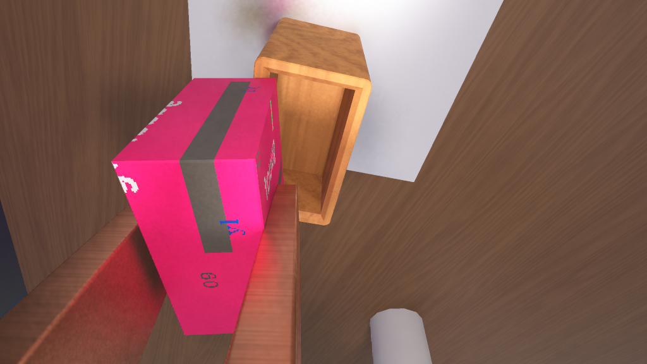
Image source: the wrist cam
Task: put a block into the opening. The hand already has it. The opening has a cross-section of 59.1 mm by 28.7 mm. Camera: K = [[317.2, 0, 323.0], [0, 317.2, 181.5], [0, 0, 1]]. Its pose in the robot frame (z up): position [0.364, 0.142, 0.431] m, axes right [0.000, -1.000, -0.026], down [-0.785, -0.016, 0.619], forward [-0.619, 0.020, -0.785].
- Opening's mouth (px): (298, 157)
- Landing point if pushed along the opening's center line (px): (248, 150)
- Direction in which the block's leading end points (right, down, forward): [-0.05, -0.56, 0.83]
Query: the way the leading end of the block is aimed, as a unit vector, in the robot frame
[-0.07, 0.08, -0.99]
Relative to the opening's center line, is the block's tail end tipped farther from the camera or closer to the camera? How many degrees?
Closer, 5°
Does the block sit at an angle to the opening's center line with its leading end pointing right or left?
Left
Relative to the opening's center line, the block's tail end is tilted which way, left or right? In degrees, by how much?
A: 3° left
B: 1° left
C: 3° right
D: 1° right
C
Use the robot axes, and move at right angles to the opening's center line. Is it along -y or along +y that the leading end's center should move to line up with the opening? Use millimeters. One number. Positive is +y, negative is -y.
-18.9
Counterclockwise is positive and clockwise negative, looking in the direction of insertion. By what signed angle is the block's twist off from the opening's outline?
+11°
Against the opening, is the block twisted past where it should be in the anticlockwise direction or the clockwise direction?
anticlockwise
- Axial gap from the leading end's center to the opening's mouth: 3.1 mm
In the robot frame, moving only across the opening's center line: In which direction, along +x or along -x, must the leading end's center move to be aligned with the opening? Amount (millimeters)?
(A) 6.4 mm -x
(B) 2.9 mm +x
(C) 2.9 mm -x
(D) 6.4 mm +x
C
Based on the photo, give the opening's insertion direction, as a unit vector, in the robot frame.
[0.00, 0.00, -1.00]
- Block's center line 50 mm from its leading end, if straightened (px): (202, 266)
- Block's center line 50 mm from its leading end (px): (215, 256)
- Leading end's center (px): (246, 154)
